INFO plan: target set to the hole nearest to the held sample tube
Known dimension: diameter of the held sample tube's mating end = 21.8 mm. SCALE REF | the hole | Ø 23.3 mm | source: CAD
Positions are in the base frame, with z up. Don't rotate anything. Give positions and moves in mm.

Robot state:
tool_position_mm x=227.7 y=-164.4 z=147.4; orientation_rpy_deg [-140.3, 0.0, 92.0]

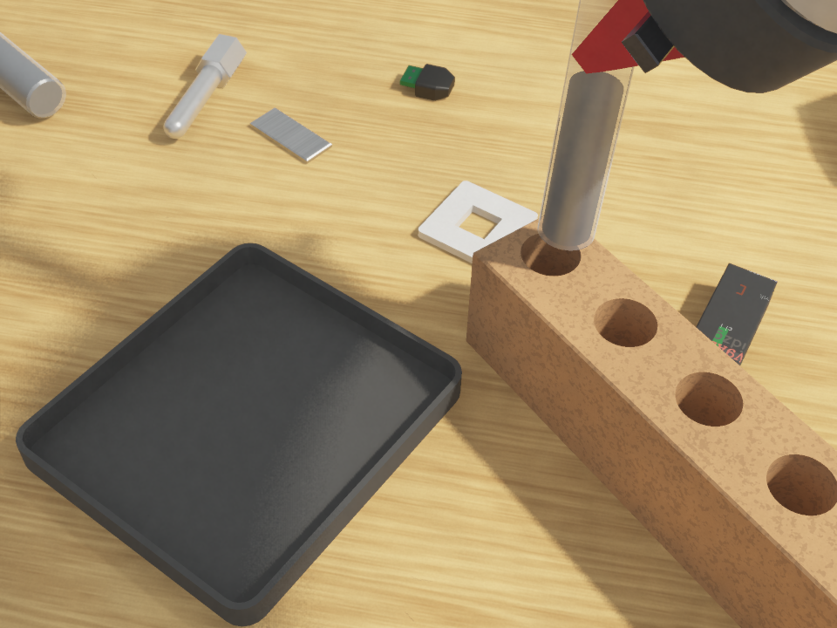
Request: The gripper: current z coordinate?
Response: 147.4 mm
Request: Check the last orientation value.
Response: [-140.3, 0.0, 92.0]
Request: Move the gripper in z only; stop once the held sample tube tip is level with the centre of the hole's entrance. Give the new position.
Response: x=227.7 y=-164.4 z=136.0
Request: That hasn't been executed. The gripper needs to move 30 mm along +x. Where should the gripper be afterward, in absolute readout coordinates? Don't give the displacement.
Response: x=257.7 y=-164.4 z=147.4
